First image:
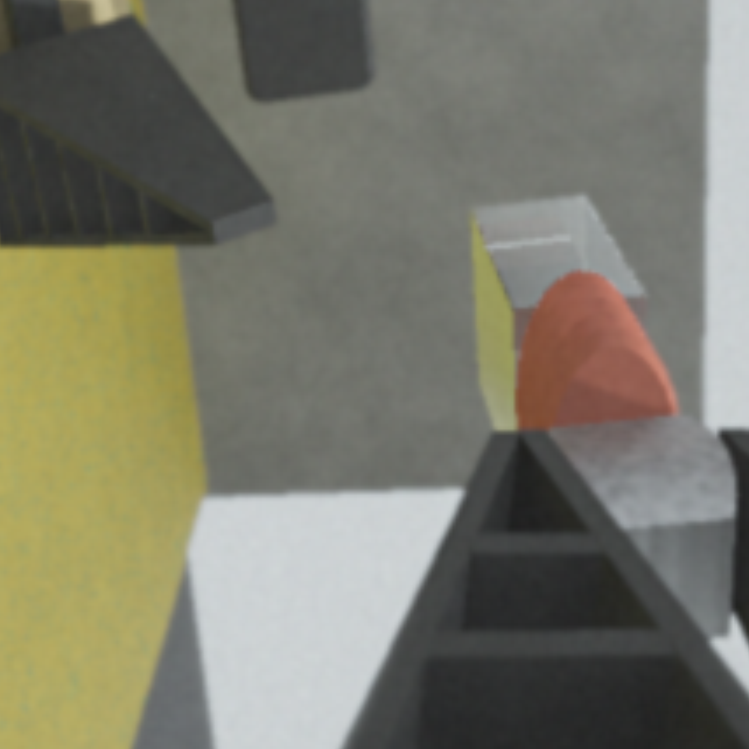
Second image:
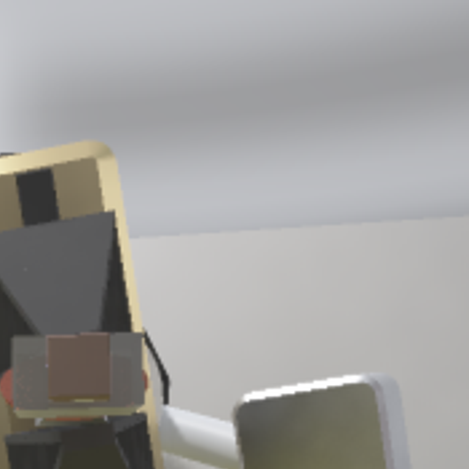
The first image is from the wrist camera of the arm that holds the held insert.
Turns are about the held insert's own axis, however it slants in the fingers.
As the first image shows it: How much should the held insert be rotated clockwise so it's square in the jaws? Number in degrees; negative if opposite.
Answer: 8
